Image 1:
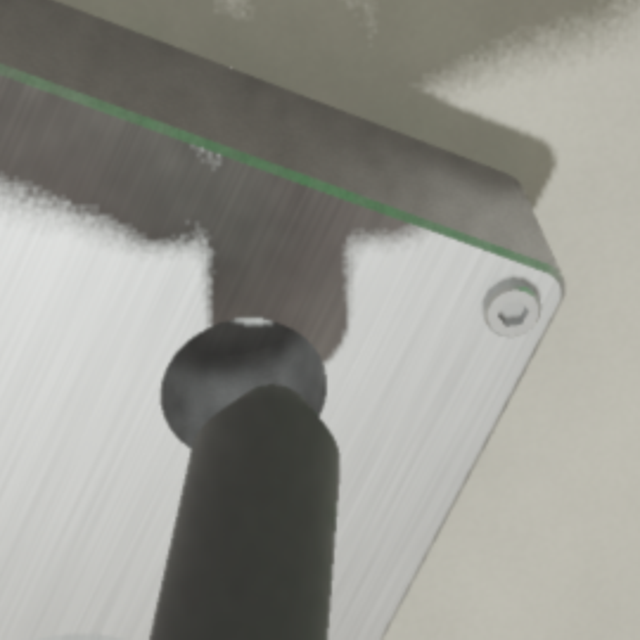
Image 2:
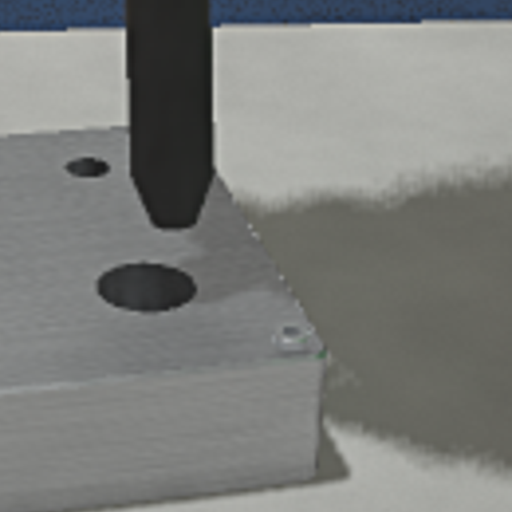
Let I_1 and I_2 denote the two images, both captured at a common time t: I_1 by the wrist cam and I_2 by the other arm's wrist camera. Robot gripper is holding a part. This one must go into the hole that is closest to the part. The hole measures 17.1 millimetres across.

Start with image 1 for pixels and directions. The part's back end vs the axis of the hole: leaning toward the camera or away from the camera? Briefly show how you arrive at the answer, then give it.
Leading end at [271, 419]
30 mm back along its center line: [244, 603]
If it were straight, that would be at [295, 609]
The difference has a component of 11.6 px toward the camera
At about 10.06 px/mm, that's 11.6 / 10.06 = 1.2 mm
Its back end leans asin(1.2 / 30) = 2° that way, so its leading end points away from the camera
Answer: toward
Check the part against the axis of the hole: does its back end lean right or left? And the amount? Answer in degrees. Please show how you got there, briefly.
Leading end at [271, 419]
30 mm back along its center line: [244, 603]
If it were straight, that would be at [295, 609]
The difference has a component of 49.4 px left
At about 12.45 px/mm, that's 49.4 / 12.45 = 4.0 mm
Its back end leans asin(4.0 / 30) = 8° that way, so its leading end points right
Answer: left, 8°
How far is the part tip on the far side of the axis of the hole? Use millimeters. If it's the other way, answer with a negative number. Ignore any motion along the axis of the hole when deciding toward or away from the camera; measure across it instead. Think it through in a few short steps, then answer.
Image 1: leading end at [271, 419], hole at [244, 391]
Image 2: leading end at [174, 222], hole at [146, 287]
Let g be the gap along the axis, d the offset away from image 1's camera, and s the offset to the right in image 1
s ≈ 2.4 mm
In image 1 it looks 3.0 mm out along the axis: 0.51 g + 0.86 d - 0.01 s = 3.0
In image 2 it looks 10.9 mm out along the axis: 0.87 g - 0.34 d - 0.36 s = 10.9
Solving: g = 12.1 mm, d = -3.7 mm
Answer: -3.7
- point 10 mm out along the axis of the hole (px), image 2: [148, 234]
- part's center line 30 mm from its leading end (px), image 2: [169, 48]
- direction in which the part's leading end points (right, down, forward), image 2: [0.02, 0.94, 0.35]
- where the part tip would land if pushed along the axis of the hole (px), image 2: [171, 285]
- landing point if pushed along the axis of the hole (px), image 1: [264, 358]
